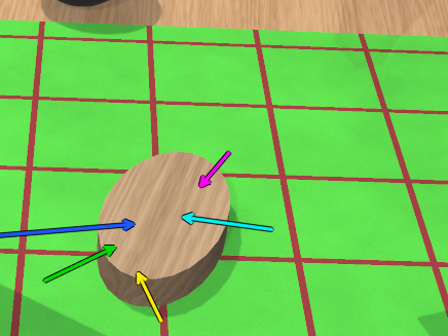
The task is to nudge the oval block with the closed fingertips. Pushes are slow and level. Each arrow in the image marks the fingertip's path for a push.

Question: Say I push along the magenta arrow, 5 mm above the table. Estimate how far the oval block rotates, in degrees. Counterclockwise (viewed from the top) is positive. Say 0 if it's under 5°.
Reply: 0
